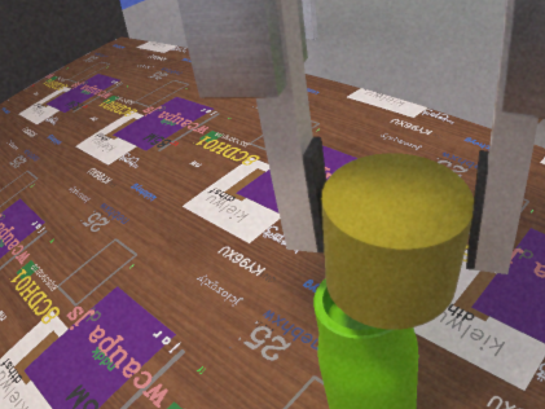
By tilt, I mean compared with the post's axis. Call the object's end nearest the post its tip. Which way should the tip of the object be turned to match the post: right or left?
Right
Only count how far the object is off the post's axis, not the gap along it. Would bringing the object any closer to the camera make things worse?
Yes
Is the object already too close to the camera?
Yes
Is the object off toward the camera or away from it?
toward
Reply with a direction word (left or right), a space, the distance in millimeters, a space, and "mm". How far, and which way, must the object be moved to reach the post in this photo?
left 9.0 mm
